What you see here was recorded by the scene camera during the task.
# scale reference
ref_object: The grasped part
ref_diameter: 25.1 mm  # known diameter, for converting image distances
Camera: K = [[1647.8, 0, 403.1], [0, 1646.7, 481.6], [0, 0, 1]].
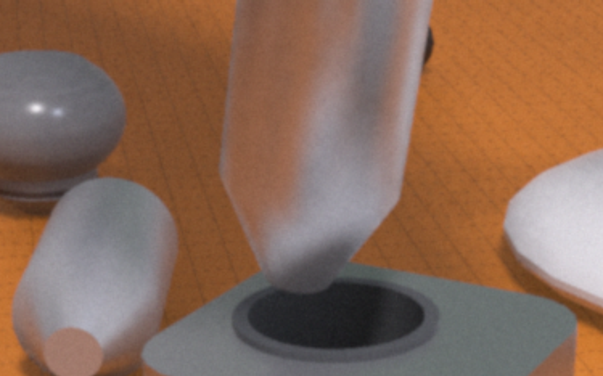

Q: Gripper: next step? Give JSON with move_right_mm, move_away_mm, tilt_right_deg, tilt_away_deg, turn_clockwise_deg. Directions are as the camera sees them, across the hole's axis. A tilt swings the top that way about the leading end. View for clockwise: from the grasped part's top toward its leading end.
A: {"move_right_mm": 5.5, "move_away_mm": -1.1, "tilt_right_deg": -8, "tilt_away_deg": 6, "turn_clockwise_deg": 0}
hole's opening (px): [336, 314]
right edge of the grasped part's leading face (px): [330, 281]
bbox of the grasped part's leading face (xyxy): [264, 261, 330, 293]
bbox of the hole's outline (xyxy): [247, 282, 424, 349]
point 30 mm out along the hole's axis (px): [333, 108]
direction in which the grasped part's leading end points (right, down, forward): [-0.16, 0.82, 0.55]
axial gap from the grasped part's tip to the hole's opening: 5.3 mm
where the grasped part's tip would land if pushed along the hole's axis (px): [298, 311]
